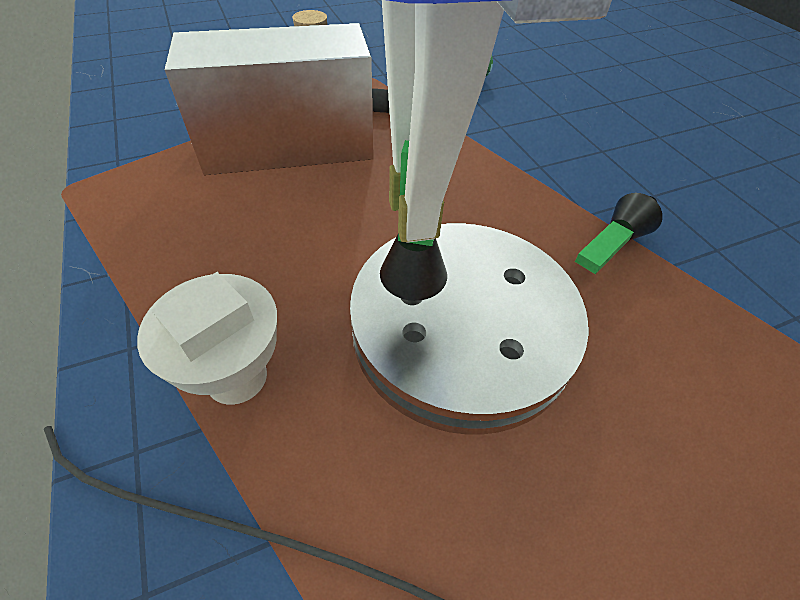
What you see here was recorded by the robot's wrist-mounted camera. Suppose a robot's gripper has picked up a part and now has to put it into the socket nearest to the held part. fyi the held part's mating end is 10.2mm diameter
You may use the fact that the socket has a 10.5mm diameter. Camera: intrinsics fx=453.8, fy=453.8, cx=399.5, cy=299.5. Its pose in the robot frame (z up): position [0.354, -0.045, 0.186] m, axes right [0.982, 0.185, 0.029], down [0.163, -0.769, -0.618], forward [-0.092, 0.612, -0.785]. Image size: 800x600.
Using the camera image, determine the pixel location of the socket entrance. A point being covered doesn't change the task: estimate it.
(414, 332)
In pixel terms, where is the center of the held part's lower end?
(411, 296)
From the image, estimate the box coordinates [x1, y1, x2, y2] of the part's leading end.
[400, 287, 423, 305]
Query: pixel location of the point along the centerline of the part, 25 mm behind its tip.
(415, 255)
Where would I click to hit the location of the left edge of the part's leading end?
(400, 295)
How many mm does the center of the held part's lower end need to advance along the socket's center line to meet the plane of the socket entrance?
15 mm
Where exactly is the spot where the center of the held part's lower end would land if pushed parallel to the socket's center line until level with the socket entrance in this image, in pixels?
(410, 317)
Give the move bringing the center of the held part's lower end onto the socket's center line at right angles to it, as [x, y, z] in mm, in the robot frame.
[3.2, -7.5, 0.0]
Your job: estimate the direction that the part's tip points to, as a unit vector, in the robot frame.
[0.00, 0.00, -1.00]
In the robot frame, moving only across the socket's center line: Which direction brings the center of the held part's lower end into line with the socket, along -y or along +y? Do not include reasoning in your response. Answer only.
-y
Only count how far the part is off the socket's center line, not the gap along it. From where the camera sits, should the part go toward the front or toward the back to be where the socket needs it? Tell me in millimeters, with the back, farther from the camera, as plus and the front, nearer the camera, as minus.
-8 mm
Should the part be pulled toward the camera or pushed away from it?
pulled
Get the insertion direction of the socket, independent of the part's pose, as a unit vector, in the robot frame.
[0.00, 0.00, -1.00]
